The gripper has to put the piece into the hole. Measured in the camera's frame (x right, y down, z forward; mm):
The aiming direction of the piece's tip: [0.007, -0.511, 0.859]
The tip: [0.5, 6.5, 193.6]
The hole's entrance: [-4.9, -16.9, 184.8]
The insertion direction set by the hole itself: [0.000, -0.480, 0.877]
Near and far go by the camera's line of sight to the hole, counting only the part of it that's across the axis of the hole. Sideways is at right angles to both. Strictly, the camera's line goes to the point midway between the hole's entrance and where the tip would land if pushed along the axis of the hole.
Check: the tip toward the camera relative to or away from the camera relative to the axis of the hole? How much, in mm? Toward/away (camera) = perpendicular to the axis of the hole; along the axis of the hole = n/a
Away, 24.6 mm
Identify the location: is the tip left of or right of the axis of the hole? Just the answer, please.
Right
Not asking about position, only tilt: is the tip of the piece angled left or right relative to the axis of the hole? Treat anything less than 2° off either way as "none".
none
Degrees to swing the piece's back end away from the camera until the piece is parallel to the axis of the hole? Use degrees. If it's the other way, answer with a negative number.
-2.1
